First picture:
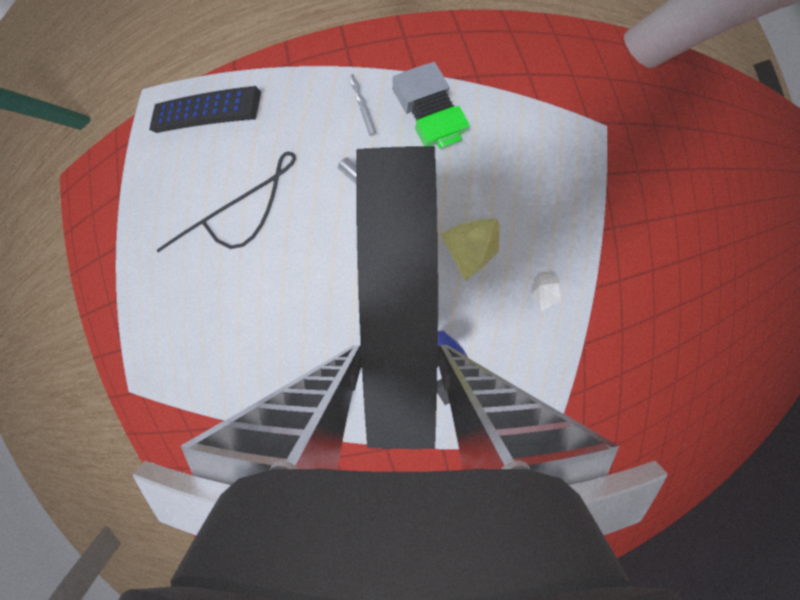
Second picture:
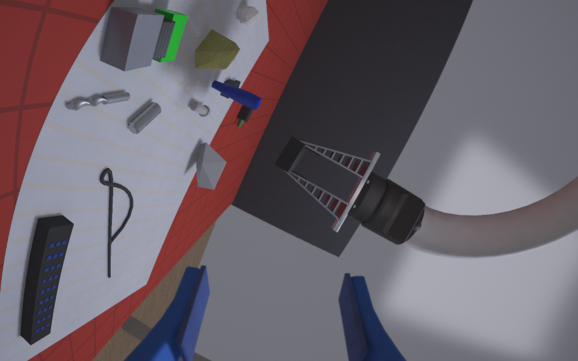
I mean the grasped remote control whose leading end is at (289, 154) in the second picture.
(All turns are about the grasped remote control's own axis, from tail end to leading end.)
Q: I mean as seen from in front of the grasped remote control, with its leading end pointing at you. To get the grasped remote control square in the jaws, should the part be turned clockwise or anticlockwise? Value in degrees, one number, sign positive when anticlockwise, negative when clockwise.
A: 3
